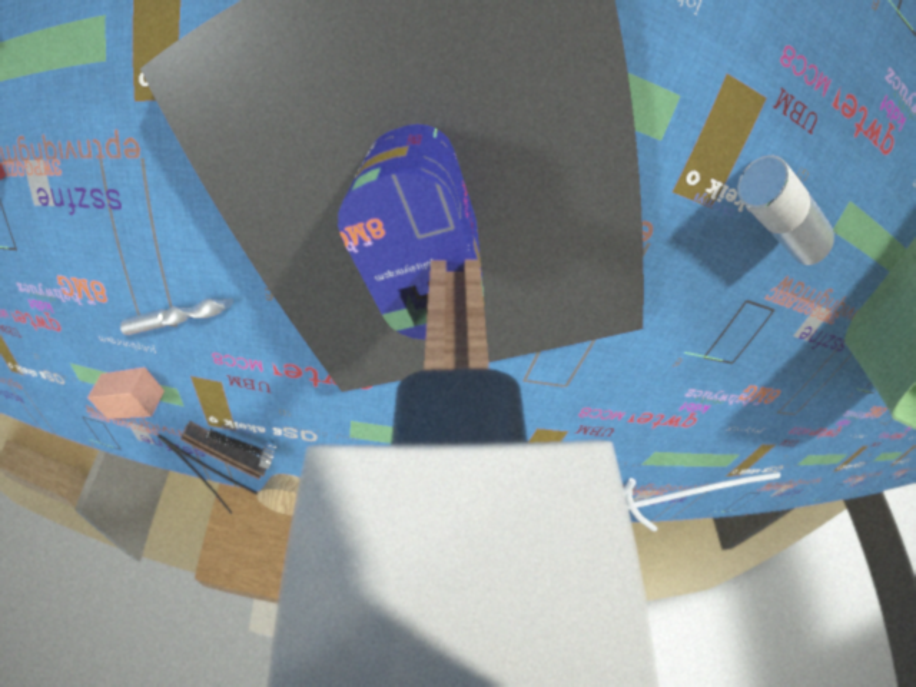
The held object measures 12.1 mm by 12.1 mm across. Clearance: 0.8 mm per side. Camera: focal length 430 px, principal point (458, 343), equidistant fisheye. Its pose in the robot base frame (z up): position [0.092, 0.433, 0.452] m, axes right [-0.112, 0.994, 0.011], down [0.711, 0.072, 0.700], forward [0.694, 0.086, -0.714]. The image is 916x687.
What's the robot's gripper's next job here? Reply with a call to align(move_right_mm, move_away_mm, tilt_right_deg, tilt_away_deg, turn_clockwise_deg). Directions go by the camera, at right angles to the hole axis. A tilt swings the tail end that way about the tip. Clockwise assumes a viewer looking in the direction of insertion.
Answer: align(-6.7, 8.1, 0, 0, -16)
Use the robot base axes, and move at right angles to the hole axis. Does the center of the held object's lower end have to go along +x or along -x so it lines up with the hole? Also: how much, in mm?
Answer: +x, 8.5 mm
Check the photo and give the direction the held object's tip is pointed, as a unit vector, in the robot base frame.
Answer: [0.00, 0.00, -1.00]
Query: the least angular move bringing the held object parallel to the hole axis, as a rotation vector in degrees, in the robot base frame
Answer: [0, 0, 0]
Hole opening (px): (429, 302)
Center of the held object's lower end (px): (455, 279)
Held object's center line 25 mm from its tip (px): (456, 348)
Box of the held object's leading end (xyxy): [431, 259, 479, 298]
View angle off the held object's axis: 35.9°
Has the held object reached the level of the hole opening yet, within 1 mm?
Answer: Yes
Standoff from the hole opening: 0.1 mm
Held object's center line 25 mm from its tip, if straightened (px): (456, 348)
